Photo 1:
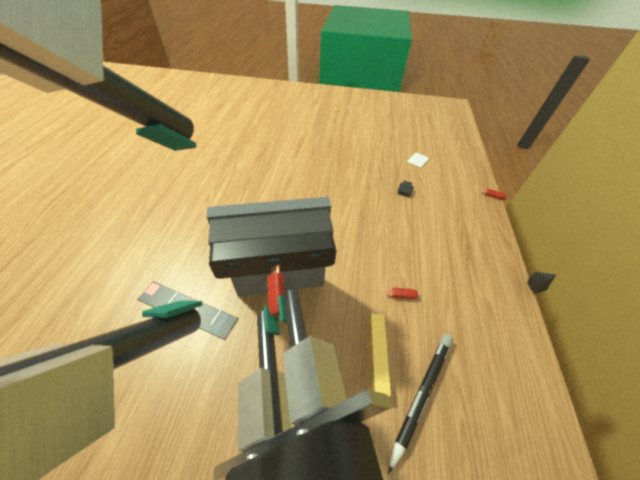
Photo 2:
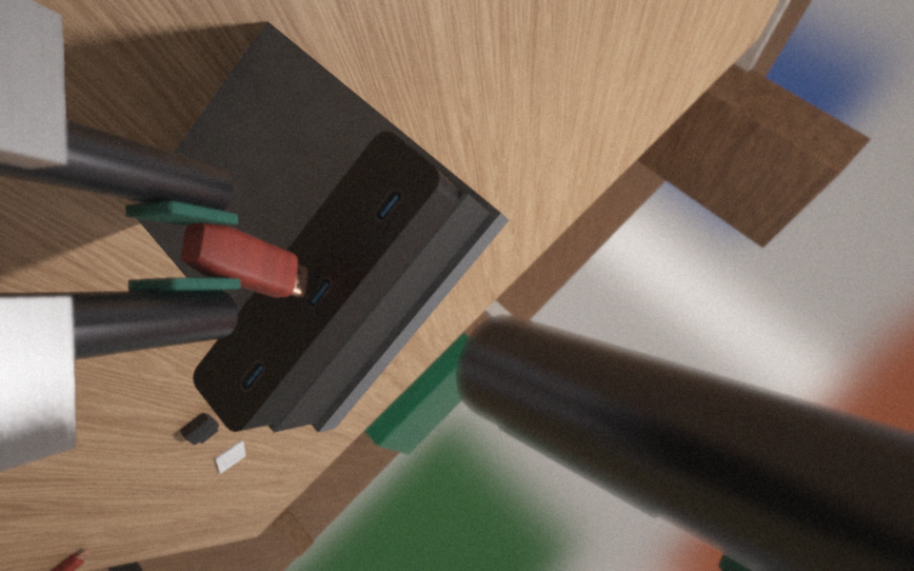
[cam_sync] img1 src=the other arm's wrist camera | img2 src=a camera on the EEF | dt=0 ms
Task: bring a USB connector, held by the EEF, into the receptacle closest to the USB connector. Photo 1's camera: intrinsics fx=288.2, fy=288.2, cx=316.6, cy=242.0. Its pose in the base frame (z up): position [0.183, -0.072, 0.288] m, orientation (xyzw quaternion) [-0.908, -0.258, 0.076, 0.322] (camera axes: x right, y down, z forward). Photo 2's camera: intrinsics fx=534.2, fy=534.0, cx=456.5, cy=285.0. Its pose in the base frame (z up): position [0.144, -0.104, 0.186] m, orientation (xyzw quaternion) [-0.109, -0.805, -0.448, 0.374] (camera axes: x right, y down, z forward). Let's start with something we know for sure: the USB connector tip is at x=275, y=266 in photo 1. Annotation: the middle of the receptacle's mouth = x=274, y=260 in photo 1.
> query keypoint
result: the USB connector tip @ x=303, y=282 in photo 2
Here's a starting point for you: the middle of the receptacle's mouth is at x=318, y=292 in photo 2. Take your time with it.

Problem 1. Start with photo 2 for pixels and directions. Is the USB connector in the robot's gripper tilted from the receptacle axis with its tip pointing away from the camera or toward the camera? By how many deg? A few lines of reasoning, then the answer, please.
Tip at x=303, y=282
30 mm back along its center line: x=211, y=248
If it were straight, that would be at x=218, y=265
The difference has a component of 12.4 px away from the camera
At about 3.68 px/mm, that's 12.4 / 3.68 = 3.4 mm
Its tail end leans asin(3.4 / 30) = 7° that way, so its tip points toward the camera
Answer: 7° toward

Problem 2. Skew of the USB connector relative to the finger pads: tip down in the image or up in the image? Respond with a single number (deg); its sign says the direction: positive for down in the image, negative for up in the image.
14

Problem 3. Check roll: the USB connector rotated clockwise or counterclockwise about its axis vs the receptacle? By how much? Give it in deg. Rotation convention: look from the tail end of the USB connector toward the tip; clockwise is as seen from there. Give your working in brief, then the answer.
Across its tip, its midline runs from x=301, y=297 to x=305, y=267
Matched to the receptacle, that would run from x=293, y=294 to x=312, y=270
So it's rolled about 43° counterclockwise
Answer: 43° counterclockwise

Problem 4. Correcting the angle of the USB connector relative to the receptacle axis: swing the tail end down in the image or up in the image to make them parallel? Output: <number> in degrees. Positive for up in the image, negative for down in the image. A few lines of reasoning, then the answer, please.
Tip at x=303, y=282
30 mm back along its center line: x=211, y=248
If it were straight, that would be at x=218, y=265
The difference has a component of 15.3 px up in the image
At about 4.69 px/mm, that's 15.3 / 4.69 = 3.3 mm
Its tail end leans asin(3.3 / 30) = 6° that way, so its tip points down in the image
Answer: -6

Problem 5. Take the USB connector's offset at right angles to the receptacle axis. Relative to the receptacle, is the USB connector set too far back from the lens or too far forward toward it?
Too far back from the lens, 3.3 mm.

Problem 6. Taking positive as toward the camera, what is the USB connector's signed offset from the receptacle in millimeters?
-3.3 mm

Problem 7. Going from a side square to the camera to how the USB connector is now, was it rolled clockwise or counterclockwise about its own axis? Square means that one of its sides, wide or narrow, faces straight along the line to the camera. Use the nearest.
Counterclockwise
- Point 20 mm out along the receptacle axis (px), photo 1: x=276, y=284
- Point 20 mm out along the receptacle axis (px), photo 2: x=269, y=284
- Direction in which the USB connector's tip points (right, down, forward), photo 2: [0.41, 0.24, 0.88]
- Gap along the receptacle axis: 2.9 mm
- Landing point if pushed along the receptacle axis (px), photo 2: x=309, y=283
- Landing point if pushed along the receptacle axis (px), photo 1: x=274, y=263

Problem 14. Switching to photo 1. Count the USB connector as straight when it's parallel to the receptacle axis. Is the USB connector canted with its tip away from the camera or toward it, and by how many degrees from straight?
Tip toward the camera, 9°

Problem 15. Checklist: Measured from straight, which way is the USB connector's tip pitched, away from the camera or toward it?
The tip is pitched 9° toward the camera.
